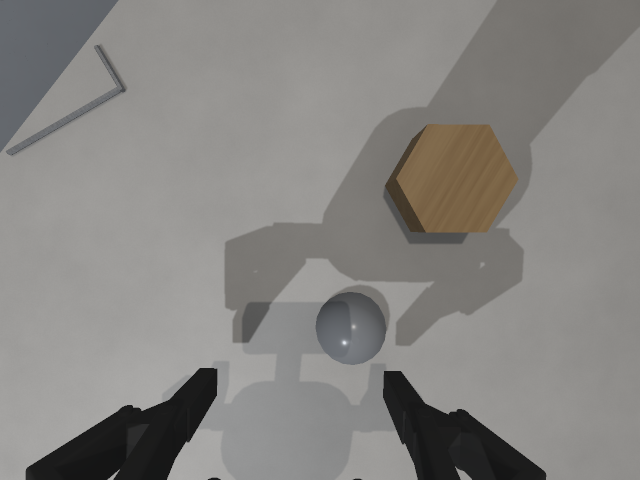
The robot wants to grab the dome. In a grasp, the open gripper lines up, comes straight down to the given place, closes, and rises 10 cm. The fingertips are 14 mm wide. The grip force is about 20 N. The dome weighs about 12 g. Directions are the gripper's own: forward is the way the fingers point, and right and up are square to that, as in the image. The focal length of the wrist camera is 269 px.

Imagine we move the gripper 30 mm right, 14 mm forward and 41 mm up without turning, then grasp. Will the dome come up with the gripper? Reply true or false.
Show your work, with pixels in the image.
Open fingertips: (281, 297) and (432, 300)
Their height above the table: 12 mm
Way in: clear.
The fingers overlap it by 5 mm from their tips.
They meet a corner or a slope.
That's too steep for friction to hold.
Answer: false

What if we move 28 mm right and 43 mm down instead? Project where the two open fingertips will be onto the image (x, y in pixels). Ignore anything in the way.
(269, 462) and (432, 464)

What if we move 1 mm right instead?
(219, 381) and (385, 384)

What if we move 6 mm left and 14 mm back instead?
(192, 399) and (377, 401)
